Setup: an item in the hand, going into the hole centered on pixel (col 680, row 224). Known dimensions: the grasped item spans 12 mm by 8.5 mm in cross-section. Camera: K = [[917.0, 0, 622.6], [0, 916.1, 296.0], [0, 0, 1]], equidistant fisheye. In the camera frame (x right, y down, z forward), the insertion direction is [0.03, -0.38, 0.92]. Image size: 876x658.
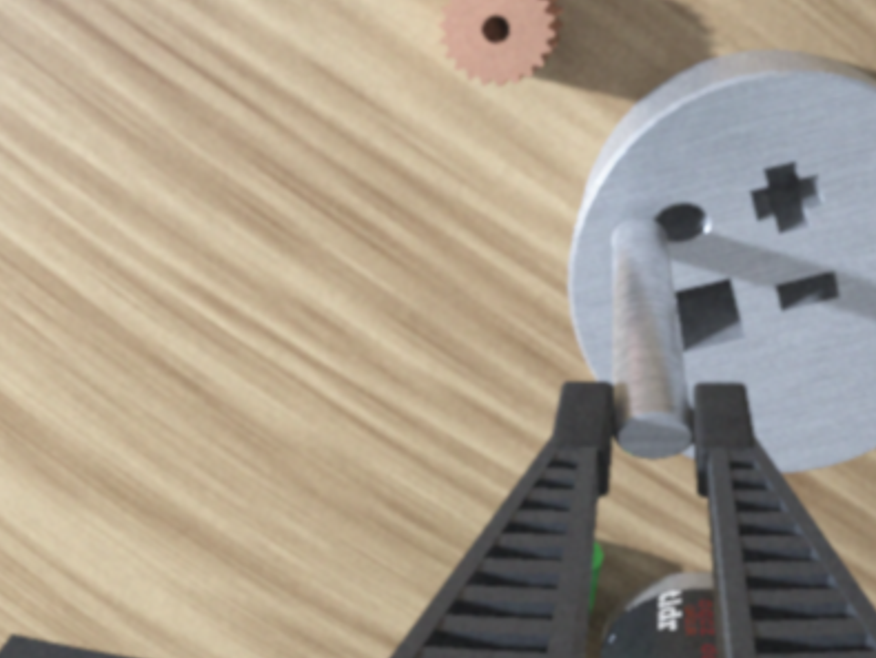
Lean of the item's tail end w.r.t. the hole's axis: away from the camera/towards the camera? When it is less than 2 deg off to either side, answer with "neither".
away

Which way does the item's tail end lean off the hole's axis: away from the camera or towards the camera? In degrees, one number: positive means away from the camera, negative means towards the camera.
4

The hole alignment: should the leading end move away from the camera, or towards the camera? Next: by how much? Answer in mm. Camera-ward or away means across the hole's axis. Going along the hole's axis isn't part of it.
2 mm towards

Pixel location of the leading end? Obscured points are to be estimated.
[639, 235]

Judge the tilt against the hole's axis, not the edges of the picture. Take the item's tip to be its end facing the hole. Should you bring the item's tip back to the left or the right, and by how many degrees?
The right, 3°

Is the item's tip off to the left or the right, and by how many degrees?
The left, 3°

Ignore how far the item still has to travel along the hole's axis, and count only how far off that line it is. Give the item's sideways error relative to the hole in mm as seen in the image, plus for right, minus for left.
-9 mm

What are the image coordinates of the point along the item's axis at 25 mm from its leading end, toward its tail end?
[643, 282]

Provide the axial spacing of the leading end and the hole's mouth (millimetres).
3

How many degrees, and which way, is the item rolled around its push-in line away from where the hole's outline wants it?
15° clockwise.

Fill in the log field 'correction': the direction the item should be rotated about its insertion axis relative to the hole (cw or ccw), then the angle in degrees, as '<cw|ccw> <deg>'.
ccw 15

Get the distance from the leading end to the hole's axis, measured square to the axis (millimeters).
9
